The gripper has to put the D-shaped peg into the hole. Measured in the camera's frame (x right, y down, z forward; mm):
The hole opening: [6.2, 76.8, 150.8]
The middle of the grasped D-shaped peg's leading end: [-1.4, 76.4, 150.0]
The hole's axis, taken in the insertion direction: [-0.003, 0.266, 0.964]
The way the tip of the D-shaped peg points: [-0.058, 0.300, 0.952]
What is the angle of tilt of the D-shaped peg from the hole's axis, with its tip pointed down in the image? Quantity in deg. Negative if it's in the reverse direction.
+2

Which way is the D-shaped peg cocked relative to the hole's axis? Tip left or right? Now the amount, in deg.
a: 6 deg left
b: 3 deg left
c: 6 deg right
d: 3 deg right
b

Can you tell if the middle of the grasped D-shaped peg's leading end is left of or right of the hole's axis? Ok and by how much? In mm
7.6 mm left
